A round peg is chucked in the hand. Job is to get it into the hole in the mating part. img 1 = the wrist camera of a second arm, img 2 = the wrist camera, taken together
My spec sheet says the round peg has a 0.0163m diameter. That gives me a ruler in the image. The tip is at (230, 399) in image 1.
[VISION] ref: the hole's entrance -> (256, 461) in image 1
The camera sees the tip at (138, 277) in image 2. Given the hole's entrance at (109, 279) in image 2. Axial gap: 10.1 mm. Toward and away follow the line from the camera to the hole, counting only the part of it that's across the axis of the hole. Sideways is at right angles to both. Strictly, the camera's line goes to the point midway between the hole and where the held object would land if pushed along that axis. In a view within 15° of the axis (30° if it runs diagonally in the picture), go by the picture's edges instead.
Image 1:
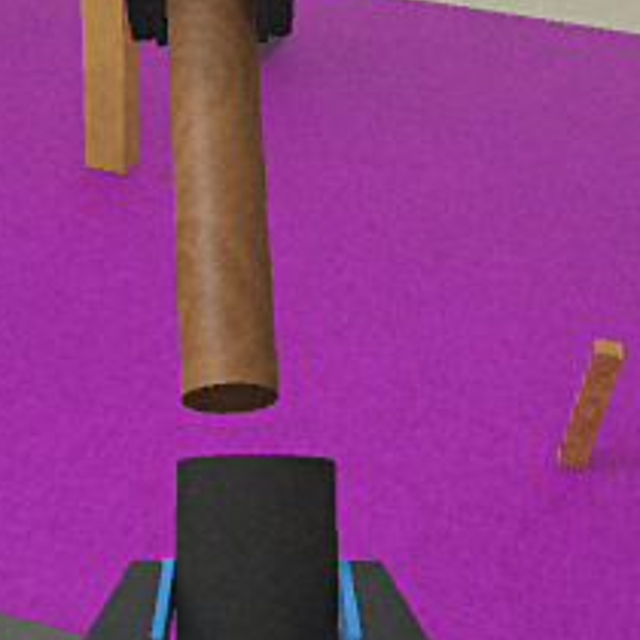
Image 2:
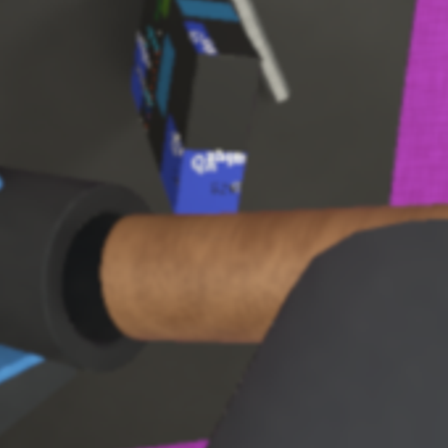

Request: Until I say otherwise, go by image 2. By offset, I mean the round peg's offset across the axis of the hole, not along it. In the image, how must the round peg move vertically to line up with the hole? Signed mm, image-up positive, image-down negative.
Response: -1.1 mm

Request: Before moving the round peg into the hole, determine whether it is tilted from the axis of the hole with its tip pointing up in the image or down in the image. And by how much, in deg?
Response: 8.4° down

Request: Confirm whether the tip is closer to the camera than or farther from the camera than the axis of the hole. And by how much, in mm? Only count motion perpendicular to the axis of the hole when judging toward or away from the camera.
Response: 5.4 mm closer

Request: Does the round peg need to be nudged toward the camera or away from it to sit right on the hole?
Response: Away from it
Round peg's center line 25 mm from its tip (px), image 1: (223, 260)
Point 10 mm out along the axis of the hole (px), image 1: (256, 402)
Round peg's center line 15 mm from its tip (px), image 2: (232, 277)
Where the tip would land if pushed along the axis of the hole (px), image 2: (85, 266)
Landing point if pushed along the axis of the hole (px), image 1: (229, 459)

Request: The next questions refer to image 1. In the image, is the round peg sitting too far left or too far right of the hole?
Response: Left

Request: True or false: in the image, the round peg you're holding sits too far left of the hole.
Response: True
